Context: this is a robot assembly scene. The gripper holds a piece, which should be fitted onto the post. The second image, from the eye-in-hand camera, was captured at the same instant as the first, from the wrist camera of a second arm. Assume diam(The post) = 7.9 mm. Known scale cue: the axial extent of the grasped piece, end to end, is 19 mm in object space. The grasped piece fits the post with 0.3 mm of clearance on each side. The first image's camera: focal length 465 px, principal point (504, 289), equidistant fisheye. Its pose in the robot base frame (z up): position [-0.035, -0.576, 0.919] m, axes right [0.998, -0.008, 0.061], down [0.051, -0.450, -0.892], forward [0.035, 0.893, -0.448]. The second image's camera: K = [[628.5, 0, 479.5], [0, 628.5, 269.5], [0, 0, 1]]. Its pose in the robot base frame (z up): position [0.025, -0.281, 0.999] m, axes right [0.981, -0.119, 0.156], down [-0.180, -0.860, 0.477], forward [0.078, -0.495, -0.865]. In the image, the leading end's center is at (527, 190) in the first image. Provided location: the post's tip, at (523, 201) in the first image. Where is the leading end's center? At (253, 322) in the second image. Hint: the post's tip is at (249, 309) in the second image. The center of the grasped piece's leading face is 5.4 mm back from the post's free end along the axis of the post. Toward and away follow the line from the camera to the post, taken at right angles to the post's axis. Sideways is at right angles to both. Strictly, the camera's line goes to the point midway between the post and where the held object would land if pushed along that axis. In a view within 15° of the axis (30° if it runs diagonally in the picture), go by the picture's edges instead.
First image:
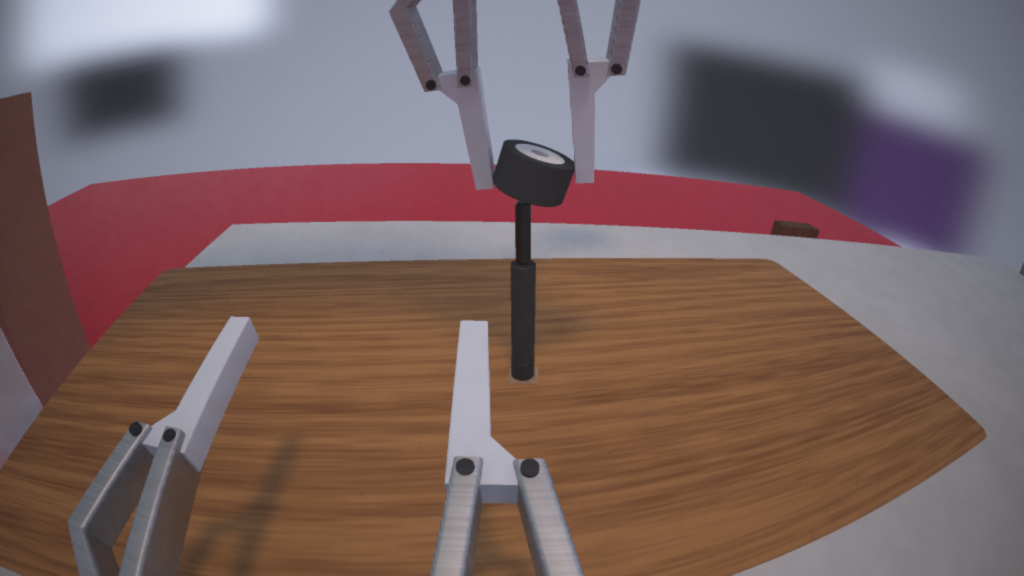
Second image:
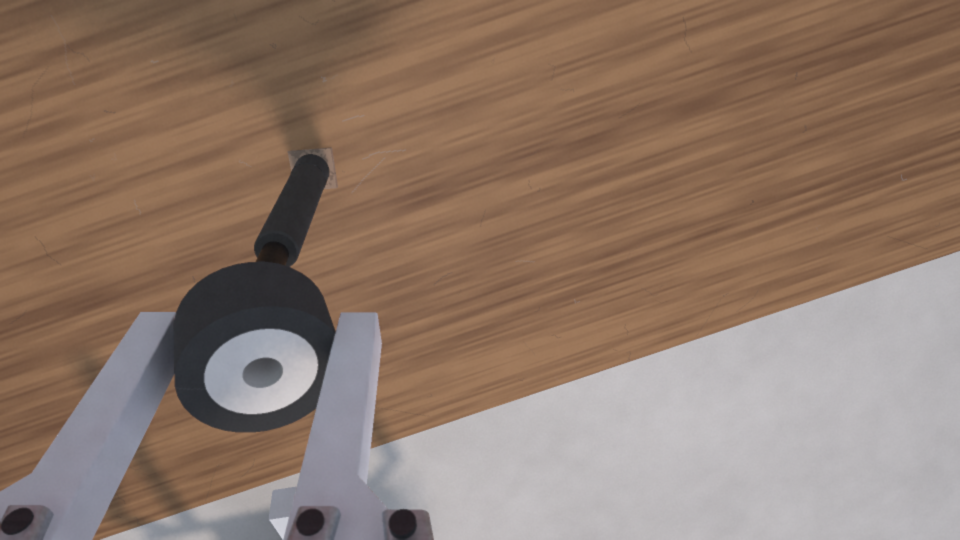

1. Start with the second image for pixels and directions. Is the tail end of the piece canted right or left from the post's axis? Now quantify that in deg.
right, 18°

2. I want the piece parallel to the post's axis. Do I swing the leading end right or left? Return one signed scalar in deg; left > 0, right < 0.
-18

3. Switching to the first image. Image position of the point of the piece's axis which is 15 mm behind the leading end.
(537, 161)

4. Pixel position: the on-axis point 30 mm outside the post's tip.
(522, 139)

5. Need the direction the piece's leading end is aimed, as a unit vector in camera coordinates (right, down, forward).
[-0.28, 0.81, 0.52]

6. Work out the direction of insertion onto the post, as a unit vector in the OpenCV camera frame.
[0.02, 0.90, 0.44]

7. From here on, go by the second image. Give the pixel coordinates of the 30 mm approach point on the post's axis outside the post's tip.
(215, 387)

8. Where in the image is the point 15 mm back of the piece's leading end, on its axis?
(260, 360)

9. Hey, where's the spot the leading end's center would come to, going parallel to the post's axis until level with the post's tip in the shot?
(258, 310)

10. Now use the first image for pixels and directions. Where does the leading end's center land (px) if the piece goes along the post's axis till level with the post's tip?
(527, 201)
